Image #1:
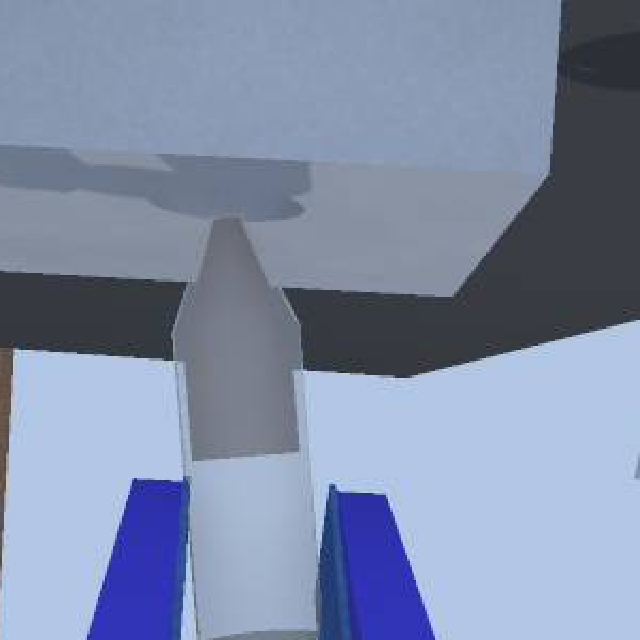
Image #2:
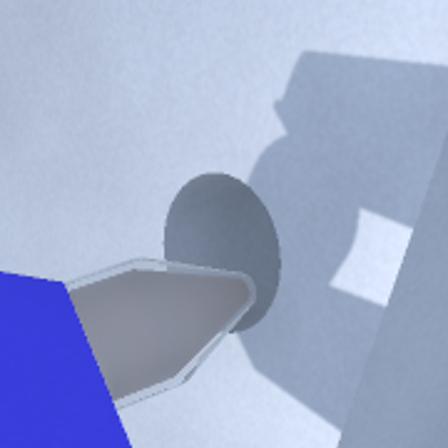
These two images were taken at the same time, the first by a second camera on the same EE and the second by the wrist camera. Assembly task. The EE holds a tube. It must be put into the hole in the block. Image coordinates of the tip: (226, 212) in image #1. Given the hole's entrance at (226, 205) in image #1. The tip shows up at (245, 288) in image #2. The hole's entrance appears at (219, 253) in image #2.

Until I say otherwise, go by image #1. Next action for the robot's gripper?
Swing the tube's back end 8° to the left, pivoting on its tip. Move the tube 6.7 mm further from the camera. Then guide it straight in.

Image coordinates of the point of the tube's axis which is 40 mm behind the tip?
(255, 571)

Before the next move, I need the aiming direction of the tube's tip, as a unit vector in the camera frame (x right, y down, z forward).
[-0.08, -1.00, -0.05]

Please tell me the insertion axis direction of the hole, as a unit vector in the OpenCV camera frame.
[0.06, -1.00, -0.04]

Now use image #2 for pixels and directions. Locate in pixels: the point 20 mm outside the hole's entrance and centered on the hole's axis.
(82, 282)

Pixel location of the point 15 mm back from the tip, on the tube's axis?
(137, 329)

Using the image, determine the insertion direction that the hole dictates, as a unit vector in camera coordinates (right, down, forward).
[0.81, -0.19, 0.55]

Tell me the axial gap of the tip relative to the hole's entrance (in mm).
2.2 mm

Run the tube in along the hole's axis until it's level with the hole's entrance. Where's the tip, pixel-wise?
(259, 285)

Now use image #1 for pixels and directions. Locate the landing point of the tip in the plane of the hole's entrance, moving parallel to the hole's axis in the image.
(227, 192)

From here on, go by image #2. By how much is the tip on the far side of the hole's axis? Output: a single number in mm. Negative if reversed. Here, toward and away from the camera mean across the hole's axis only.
-5.0
